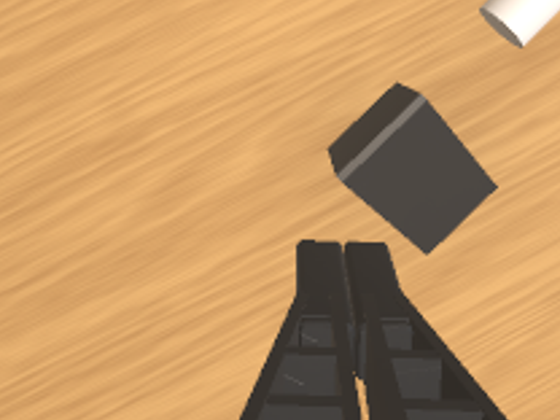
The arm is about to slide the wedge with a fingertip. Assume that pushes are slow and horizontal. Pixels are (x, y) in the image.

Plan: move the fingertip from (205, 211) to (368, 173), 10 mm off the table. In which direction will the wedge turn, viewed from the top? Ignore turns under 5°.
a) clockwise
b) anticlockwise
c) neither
c
